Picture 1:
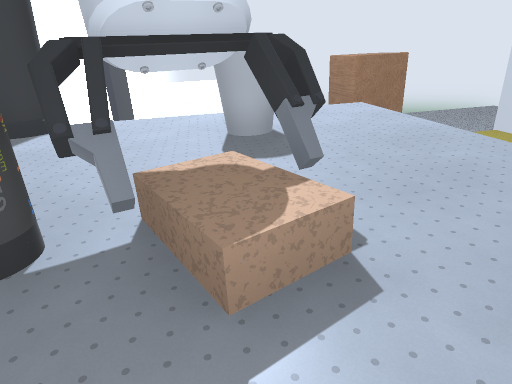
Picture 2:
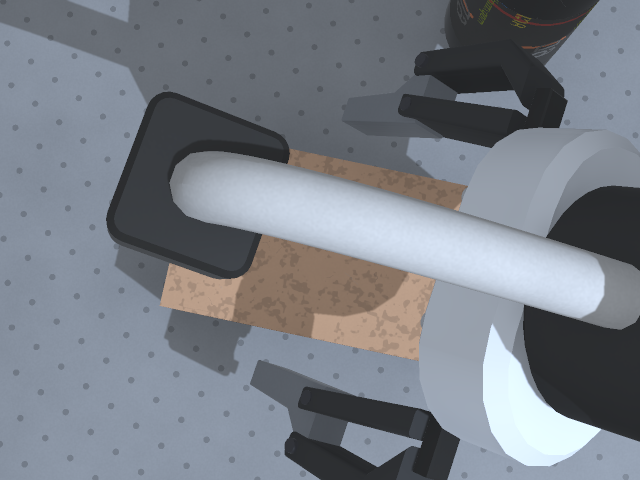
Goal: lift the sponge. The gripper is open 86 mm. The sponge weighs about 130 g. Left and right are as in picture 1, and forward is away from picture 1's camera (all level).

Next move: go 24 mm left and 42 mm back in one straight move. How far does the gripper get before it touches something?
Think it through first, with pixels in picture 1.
Path of the gripper's tip: (229, 181) to (152, 226)
Height above the table: 28 mm to 28 mm
After 13 mm, a finger hits the sponge at (293, 173).
Answer: About 13 mm
